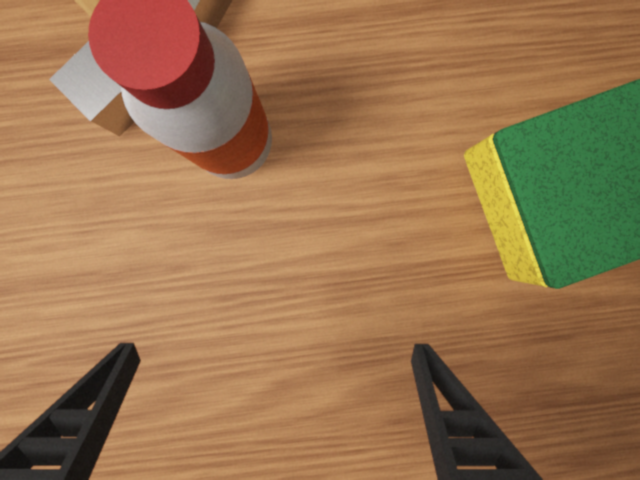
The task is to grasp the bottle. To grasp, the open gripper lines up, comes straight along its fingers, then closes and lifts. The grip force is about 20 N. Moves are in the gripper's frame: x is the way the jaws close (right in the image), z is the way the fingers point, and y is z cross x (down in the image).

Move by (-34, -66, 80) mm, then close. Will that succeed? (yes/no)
yes

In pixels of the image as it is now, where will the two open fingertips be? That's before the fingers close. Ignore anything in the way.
(69, 2) and (281, 4)

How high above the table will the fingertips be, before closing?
77 mm

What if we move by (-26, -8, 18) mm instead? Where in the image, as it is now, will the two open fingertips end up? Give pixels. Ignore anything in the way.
(57, 276) and (305, 277)

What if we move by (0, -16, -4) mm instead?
(110, 315) and (427, 316)

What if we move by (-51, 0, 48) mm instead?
(40, 237) and (234, 237)

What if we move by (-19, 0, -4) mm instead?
(50, 363) and (334, 364)
